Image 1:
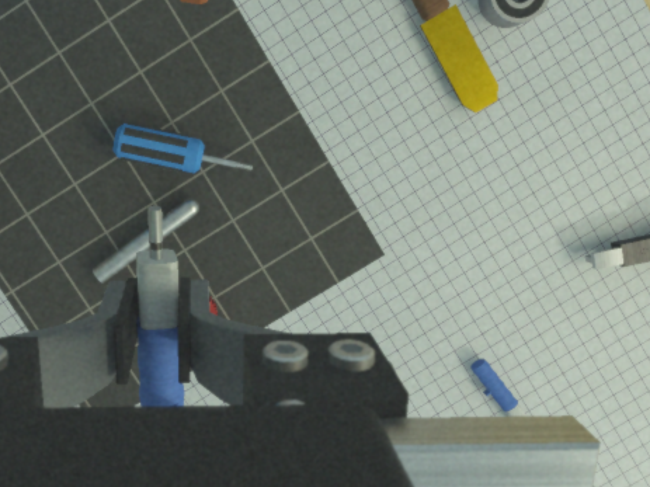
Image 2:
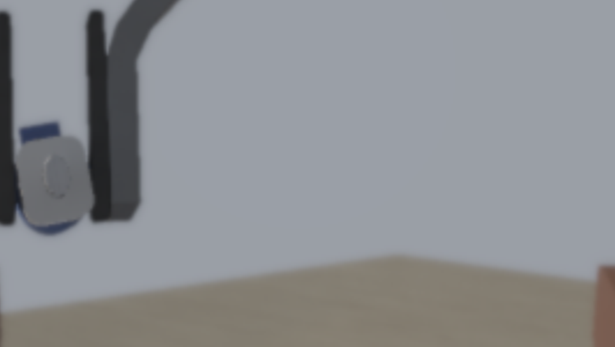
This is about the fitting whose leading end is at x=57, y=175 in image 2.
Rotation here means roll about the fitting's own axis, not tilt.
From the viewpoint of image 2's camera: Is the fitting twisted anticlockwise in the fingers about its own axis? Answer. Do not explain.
Yes
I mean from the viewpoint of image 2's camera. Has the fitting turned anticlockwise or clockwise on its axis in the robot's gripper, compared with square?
Anticlockwise
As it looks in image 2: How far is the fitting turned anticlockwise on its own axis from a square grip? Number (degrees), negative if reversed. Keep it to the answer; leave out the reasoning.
8.6
